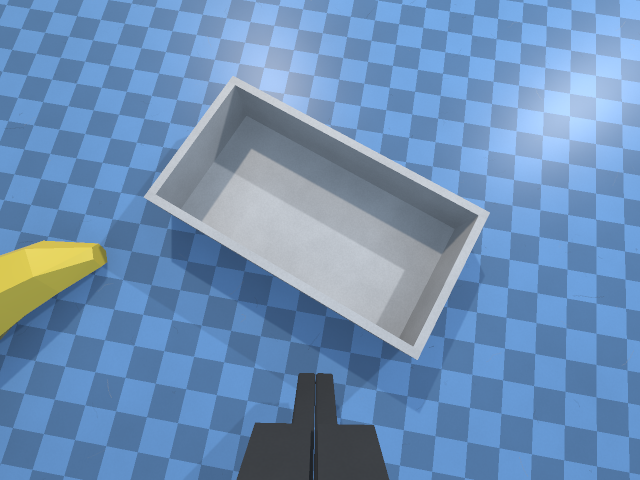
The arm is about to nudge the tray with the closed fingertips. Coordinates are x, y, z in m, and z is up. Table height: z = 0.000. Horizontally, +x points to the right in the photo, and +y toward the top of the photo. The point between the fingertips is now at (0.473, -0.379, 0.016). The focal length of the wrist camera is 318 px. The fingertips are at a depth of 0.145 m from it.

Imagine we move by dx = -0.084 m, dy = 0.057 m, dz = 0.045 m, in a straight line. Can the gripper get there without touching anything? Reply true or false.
true

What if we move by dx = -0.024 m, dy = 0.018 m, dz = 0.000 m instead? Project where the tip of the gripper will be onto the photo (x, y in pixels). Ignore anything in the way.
(263, 340)
